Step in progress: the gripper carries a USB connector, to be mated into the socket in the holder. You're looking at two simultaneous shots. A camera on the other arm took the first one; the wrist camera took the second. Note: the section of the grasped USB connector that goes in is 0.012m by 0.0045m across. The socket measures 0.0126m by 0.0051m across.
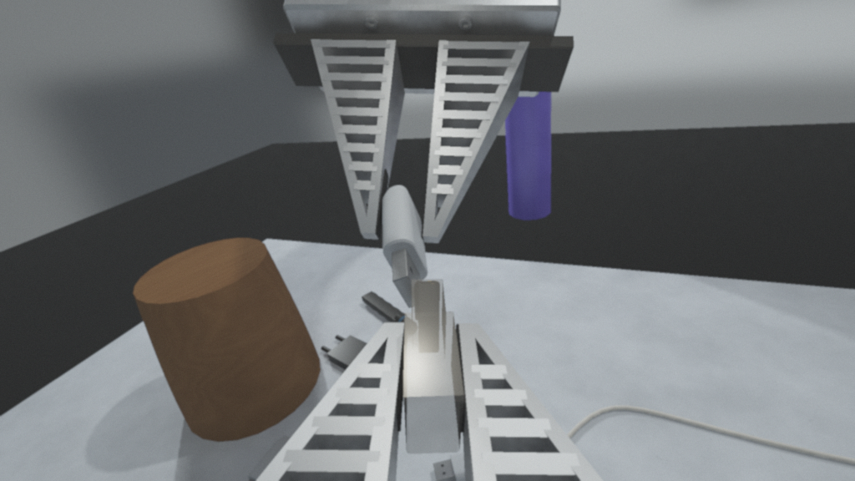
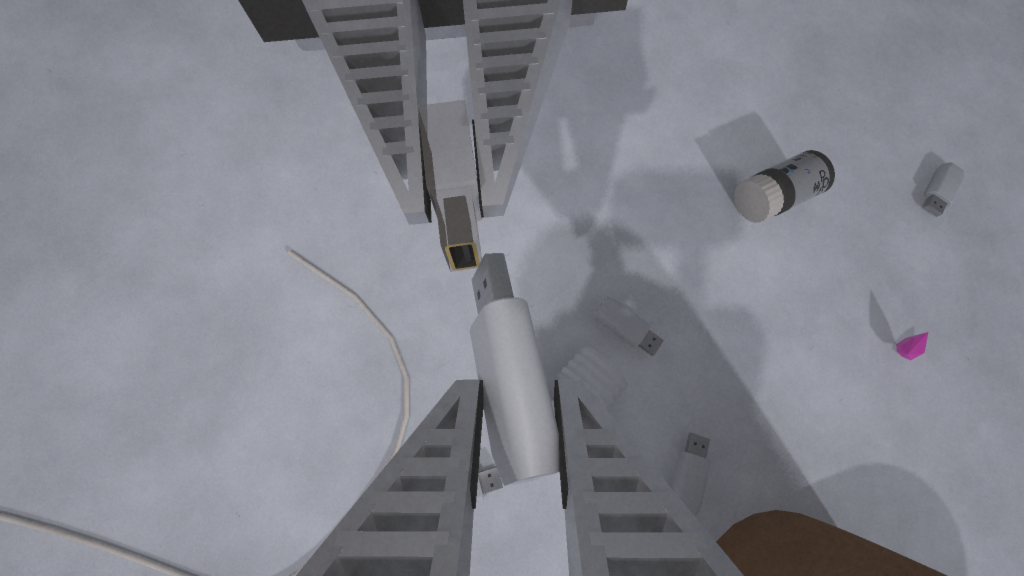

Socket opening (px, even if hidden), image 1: [427, 301]
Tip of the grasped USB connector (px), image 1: [408, 293]
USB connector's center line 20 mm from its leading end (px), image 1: [404, 246]
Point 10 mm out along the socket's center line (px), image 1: [425, 278]
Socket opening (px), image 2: [463, 257]
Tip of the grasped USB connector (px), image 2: [487, 266]
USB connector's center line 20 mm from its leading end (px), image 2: [504, 350]
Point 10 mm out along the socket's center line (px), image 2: [468, 298]
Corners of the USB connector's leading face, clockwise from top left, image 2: [484, 252], [504, 252], [489, 278], [470, 279]
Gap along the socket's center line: 3 mm
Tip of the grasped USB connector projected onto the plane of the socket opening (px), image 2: [485, 253]
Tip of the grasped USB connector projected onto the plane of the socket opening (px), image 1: [408, 301]

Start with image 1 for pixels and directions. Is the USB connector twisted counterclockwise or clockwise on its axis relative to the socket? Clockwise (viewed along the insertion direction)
Clockwise

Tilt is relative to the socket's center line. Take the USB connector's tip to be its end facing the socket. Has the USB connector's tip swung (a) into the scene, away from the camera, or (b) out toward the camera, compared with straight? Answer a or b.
a

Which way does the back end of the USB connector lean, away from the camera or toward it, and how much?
Toward the camera, 5.1 degrees.

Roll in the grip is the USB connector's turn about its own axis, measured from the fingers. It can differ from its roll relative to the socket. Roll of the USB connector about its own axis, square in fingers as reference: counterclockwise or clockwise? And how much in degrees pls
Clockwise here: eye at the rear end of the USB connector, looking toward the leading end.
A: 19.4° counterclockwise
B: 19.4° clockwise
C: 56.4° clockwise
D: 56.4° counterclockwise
B

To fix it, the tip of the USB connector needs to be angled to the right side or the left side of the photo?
It needs to be angled to the left side.

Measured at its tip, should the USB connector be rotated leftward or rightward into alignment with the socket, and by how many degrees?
Leftward, 3.3°

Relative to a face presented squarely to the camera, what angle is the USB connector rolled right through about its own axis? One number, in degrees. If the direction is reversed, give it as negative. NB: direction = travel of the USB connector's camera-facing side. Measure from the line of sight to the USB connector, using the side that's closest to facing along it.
-18.7

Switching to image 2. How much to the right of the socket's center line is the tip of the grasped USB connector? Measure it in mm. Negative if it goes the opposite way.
5
